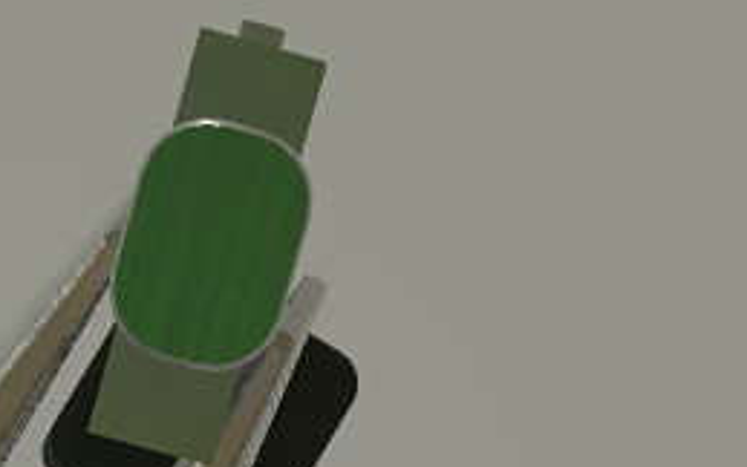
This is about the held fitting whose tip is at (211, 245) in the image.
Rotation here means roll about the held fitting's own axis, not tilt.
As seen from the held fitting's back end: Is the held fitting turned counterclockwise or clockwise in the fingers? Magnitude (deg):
16° clockwise
